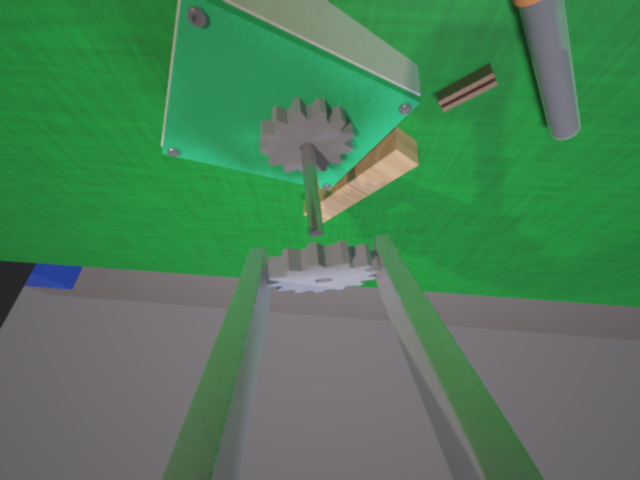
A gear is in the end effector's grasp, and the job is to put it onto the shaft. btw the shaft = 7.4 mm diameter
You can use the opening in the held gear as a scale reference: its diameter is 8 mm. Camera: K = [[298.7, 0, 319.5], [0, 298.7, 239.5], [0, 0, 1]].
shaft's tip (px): [316, 233]
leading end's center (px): [321, 261]
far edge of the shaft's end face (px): [316, 236]
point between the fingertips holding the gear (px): [320, 257]
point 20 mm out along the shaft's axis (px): [320, 274]
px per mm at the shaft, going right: 2.1
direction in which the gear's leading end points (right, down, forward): [-0.09, -0.93, 0.36]
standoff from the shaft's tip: 13.5 mm
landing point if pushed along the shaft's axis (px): [319, 233]
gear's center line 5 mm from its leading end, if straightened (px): [322, 271]
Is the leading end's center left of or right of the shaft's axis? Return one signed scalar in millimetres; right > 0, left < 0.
1.4
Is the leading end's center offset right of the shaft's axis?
yes
